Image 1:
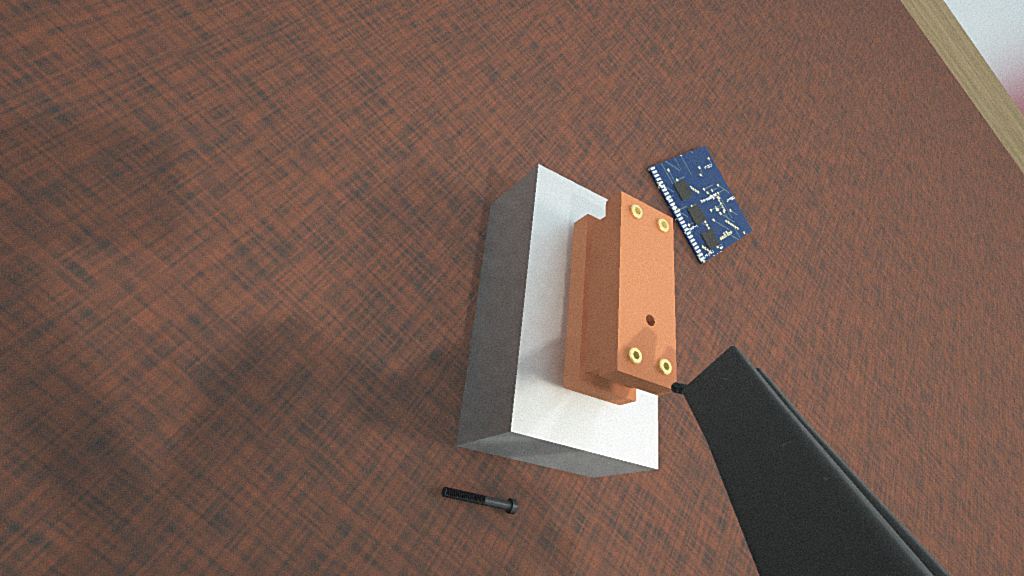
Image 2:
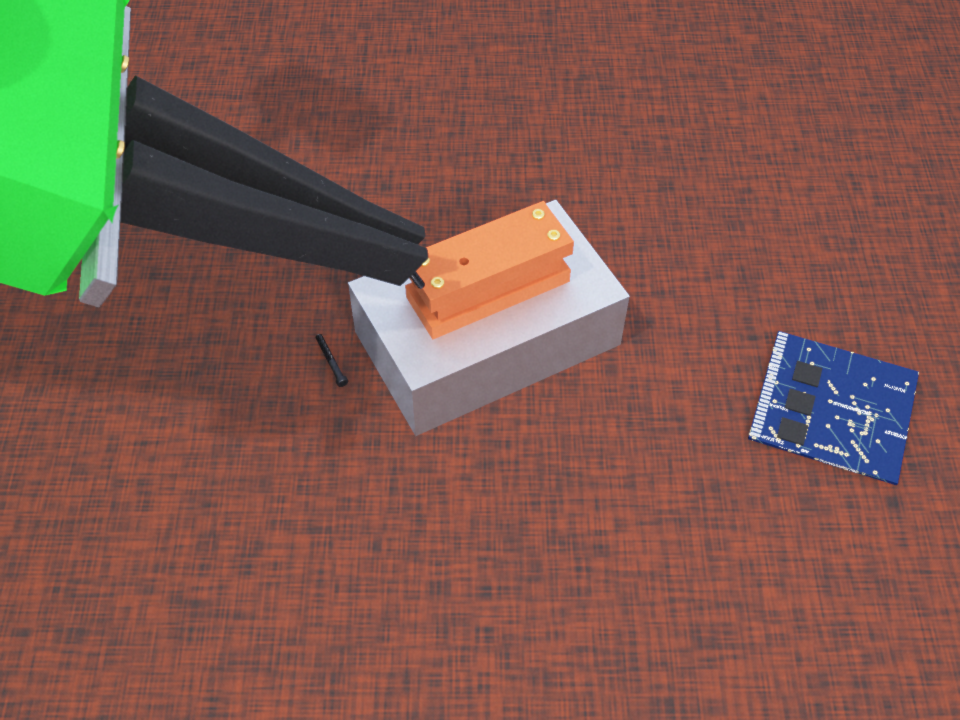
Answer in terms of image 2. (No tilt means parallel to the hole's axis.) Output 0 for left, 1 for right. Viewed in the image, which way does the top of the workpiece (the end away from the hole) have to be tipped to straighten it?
1

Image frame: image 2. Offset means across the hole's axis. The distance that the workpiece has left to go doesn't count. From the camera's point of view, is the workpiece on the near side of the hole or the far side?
The near side.

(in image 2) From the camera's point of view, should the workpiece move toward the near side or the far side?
Toward the far side.

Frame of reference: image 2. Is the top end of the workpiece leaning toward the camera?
Yes

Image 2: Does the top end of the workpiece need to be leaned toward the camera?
No

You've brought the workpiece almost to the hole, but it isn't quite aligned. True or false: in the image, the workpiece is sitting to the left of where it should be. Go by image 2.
True

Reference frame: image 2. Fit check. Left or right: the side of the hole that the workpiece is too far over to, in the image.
Left

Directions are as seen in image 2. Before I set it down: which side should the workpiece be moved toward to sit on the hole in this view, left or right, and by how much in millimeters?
Right, 15.4 millimeters
